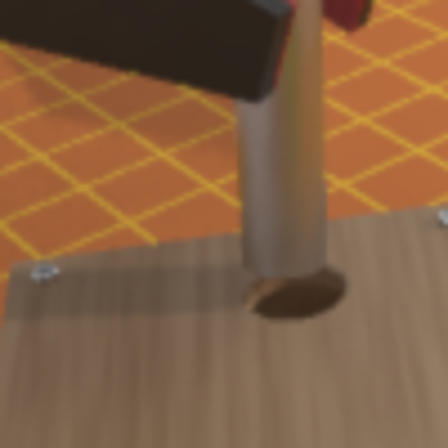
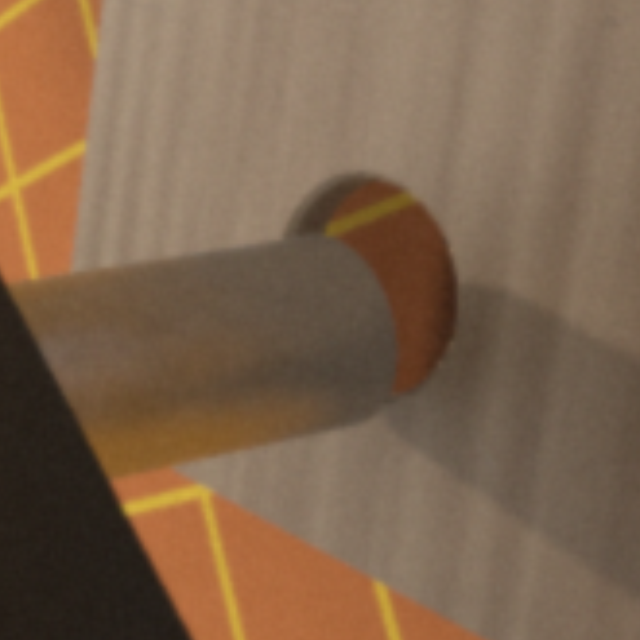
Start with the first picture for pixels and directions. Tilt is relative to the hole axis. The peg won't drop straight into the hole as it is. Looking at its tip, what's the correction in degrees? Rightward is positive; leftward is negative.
+6.5°
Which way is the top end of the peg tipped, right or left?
It's tipped right.
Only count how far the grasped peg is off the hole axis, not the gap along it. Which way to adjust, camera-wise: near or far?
Near.
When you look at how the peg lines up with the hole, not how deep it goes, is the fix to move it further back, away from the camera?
No
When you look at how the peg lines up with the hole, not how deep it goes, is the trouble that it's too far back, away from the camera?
Yes
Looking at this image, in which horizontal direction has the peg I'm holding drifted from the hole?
To the left.
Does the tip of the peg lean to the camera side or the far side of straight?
It leans to the camera side, by 7.0°.
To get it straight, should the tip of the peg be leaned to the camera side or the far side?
Lean it 7.0° to the far side.
